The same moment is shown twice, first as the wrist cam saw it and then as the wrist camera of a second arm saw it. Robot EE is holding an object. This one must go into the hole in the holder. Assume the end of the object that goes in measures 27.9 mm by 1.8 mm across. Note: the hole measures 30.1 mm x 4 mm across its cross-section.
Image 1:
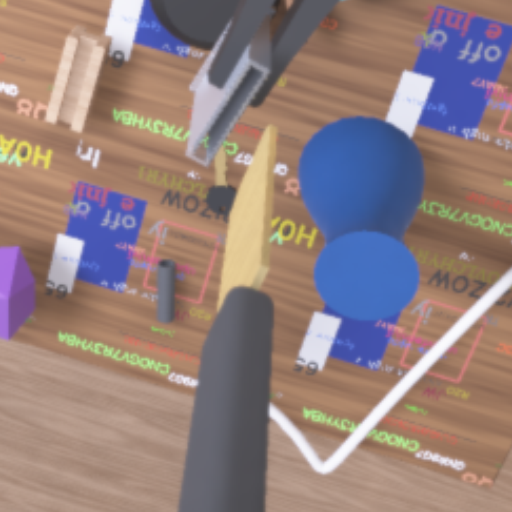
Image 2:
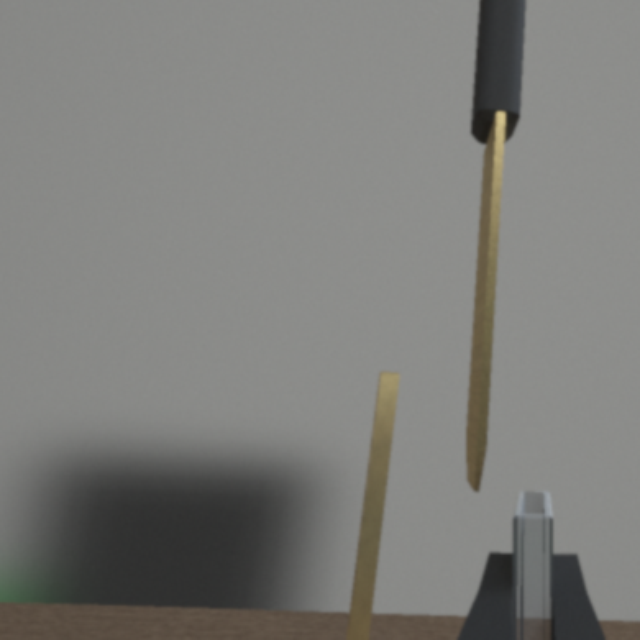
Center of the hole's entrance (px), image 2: (533, 502)
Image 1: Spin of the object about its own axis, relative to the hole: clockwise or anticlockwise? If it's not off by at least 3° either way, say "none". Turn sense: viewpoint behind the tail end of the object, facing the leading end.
Anticlockwise
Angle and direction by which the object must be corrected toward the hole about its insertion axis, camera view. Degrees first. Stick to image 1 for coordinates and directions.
9° clockwise
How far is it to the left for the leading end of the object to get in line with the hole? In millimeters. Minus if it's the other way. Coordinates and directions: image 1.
+7.4
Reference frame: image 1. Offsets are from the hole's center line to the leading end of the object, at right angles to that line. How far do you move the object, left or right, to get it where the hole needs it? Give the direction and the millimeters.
7.4 mm left
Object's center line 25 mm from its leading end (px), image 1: (249, 203)
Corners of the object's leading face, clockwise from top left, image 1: (265, 128), (269, 129), (243, 186), (240, 185)
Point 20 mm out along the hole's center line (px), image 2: (533, 391)
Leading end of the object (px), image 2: (472, 486)
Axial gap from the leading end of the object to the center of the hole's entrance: 2.0 mm
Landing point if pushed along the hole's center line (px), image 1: (254, 154)
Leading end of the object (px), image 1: (254, 157)
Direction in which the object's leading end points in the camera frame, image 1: [0.14, -0.37, 0.92]
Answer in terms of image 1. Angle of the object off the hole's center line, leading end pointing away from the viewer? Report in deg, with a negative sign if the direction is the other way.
+1
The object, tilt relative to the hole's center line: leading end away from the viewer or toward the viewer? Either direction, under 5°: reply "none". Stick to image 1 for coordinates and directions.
none
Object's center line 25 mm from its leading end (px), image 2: (480, 355)
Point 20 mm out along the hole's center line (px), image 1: (225, 149)
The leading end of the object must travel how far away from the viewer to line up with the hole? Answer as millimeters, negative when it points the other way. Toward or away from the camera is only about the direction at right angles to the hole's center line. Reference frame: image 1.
-11.2
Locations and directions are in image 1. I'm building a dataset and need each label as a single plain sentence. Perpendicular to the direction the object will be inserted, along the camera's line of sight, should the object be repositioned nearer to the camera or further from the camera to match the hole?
It should be repositioned nearer to the camera.
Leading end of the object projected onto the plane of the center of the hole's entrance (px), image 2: (472, 496)
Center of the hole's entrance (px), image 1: (227, 115)
